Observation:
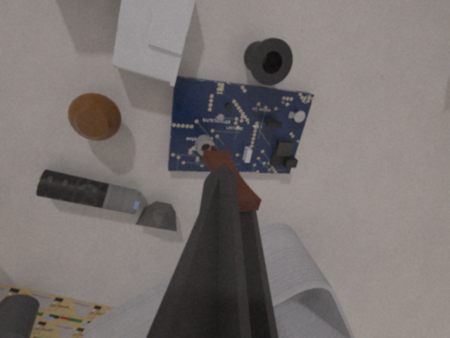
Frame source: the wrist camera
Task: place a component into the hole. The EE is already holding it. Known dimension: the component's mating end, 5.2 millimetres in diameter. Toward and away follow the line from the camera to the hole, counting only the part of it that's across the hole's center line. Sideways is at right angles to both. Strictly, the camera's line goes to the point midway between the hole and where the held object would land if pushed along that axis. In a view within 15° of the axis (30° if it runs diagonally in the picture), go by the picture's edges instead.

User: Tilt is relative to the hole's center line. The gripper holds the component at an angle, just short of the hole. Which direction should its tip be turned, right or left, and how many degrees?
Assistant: Right, 2.2 degrees

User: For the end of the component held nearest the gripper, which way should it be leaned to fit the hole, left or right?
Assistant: left

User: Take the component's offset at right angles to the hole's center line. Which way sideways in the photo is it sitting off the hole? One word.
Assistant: right

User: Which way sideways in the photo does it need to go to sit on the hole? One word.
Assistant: left

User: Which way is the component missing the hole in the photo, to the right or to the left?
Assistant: It's missing it to the right.

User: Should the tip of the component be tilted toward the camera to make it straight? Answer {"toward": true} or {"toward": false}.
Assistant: {"toward": false}
